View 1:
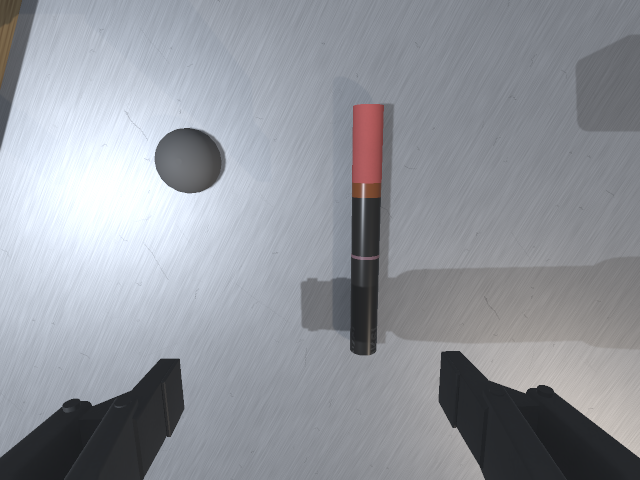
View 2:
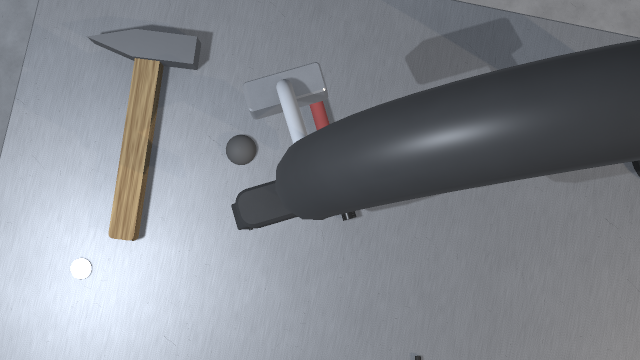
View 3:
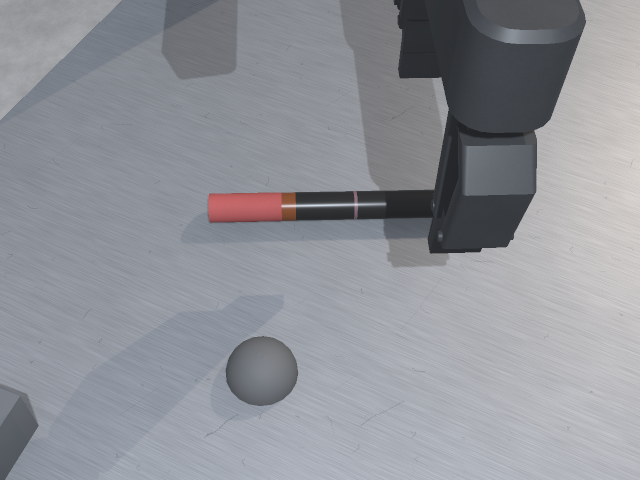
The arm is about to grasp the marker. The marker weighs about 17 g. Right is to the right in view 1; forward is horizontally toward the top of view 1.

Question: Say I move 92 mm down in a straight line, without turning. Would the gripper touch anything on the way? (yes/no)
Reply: yes
